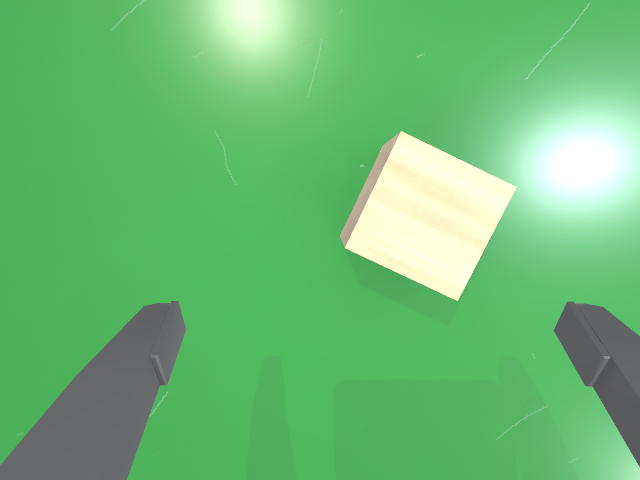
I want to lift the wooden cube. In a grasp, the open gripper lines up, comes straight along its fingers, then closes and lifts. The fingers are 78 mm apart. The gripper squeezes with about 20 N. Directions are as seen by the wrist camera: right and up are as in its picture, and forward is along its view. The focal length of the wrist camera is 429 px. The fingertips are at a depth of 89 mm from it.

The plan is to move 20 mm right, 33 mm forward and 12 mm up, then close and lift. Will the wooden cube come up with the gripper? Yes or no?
No

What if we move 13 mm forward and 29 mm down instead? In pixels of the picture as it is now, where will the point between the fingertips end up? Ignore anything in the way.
[364, 425]

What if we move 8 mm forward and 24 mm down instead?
[366, 416]
